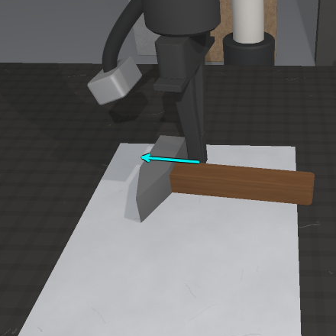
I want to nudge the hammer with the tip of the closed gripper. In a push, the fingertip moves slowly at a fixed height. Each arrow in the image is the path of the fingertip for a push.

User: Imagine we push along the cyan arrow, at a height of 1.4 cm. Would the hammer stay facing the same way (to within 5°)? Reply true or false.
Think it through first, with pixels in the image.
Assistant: The push goes from [198, 162] to [142, 157].
In the image, it goes mostly left.
The center of mass is at [167, 171].
The push's line passes above the center of mass.
Pushing left, above the center of mass, turns it counterclockwise.
Answer: false
